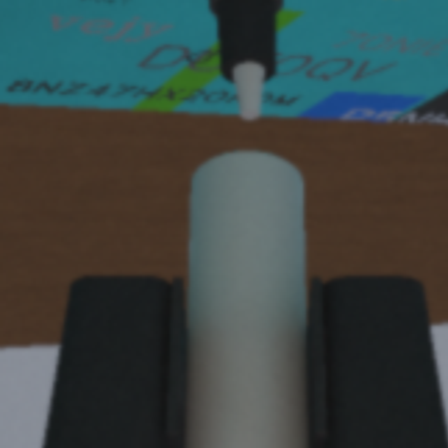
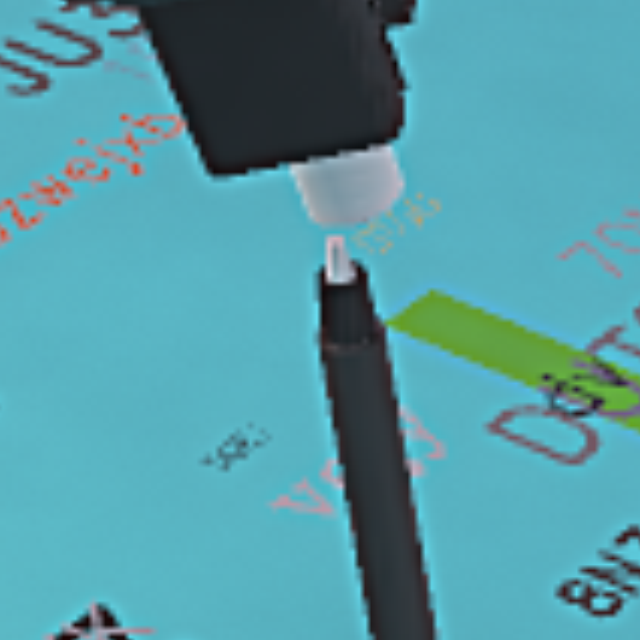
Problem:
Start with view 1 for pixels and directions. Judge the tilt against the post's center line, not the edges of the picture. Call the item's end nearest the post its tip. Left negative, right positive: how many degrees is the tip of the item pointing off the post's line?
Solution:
2°
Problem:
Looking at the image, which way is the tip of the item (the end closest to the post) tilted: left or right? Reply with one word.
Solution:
right
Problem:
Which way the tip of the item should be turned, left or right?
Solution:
It should be turned to the left.
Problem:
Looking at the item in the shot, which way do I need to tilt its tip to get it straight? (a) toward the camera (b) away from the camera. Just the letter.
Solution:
a
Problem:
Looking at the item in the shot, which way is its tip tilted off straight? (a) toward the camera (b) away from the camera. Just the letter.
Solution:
b
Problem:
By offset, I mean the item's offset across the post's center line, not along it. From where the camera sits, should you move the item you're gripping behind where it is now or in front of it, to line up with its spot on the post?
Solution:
In front
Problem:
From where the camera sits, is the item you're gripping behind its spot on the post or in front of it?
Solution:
Behind
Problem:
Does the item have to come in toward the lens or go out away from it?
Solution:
in
